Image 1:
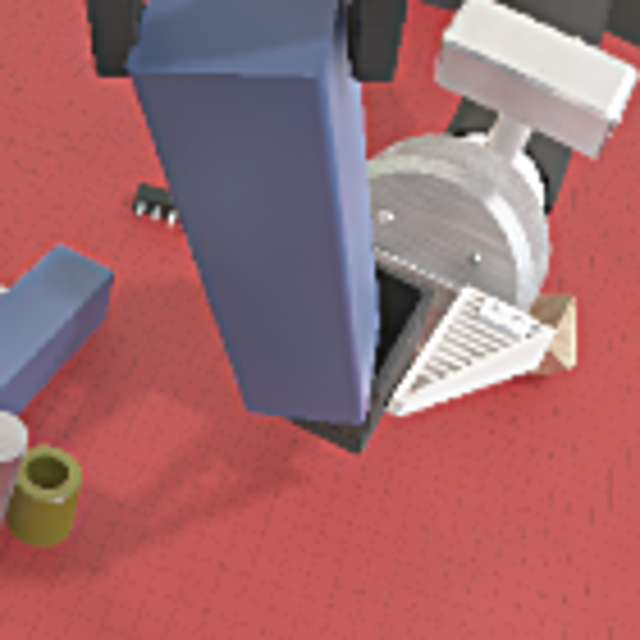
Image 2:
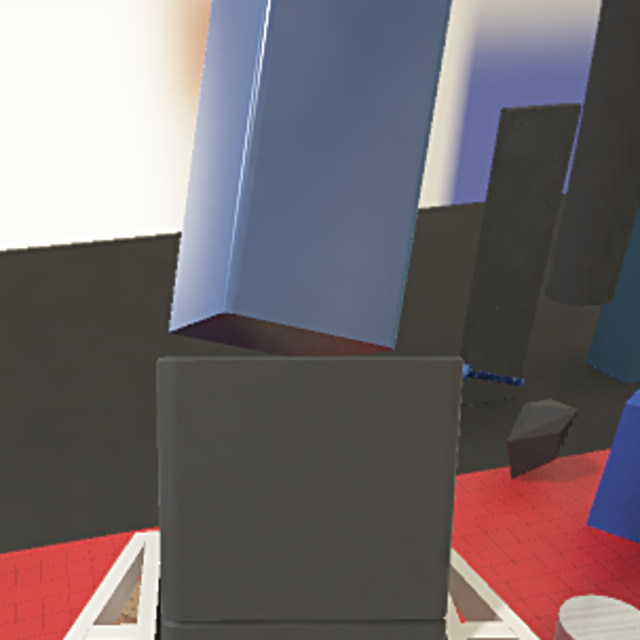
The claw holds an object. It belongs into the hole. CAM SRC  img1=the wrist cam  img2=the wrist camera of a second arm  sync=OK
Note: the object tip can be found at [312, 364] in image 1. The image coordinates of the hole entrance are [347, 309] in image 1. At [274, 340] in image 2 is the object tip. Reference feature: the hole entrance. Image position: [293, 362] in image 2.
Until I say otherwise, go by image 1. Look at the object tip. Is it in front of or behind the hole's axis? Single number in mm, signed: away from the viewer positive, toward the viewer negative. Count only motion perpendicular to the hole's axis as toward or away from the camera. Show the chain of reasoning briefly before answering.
Image 1: leading end at [312, 364], hole at [347, 309]
Image 2: leading end at [274, 340], hole at [293, 362]
Let g be the gap along the axis, d the offset away from image 1's camera, and s the offset to the right in image 1
s ≈ -6.2 mm
In image 1 it looks -15.0 mm out along the axis: 0.52 g + 0.86 d + 0.02 s = -15.0
In image 2 it looks 3.7 mm out along the axis: 1.0 g + 0.03 d + 0.02 s = 3.7
Solving: g = 4.4 mm, d = -20.0 mm
Answer: -20.0

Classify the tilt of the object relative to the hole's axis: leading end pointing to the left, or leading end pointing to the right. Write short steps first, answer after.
Leading end at [312, 364]
50 mm back along its center line: [290, 251]
If it were straight, that would be at [329, 251]
The difference has a component of 38.7 px to the left
At about 4.94 px/mm, that's 38.7 / 4.94 = 7.8 mm
Its back end leans asin(7.8 / 50) = 9° that way, so its leading end points to the right
Answer: right

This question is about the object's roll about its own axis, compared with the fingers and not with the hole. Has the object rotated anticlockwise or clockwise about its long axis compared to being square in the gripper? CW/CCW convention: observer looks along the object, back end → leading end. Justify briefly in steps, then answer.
Across its leading end, its midline runs from [254, 359] to [372, 370]
Square in the fingers, that would run from [253, 368] to [373, 361]
So it's rolled about 10° clockwise
Answer: clockwise

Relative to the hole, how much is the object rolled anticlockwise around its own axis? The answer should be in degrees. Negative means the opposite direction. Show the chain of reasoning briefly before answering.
Across its leading end, its midline runs from [254, 359] to [372, 370]
Matched to the hole, that would run from [260, 342] to [366, 387]
So it's rolled about 19° anticlockwise
Answer: +19

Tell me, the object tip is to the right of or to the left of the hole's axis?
left

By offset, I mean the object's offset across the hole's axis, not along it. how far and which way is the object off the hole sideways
6.2 mm left

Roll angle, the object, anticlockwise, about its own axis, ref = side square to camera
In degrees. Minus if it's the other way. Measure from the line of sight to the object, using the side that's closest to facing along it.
-18
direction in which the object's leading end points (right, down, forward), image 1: [0.12, 0.38, 0.92]
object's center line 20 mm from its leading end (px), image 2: [292, 217]
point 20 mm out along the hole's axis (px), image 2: [296, 208]
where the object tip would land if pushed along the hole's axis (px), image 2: [273, 367]
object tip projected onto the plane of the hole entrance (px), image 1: [311, 372]
